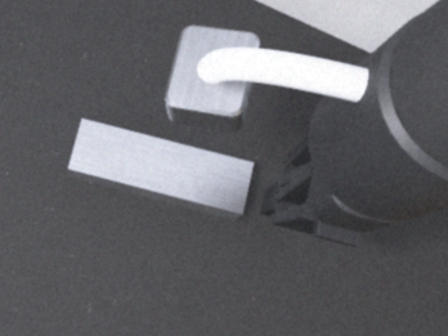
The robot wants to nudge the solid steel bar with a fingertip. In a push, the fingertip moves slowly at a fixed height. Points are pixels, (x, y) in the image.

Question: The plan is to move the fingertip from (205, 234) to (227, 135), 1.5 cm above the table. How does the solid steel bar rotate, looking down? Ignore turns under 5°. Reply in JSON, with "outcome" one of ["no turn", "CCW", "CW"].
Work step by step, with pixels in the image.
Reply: In the image, it goes mostly up.
The center of mass is at (158, 169).
The push's line passes right of the center of mass.
Pushing up, right of the center of mass, turns it counterclockwise.
Answer: {"outcome": "CCW"}
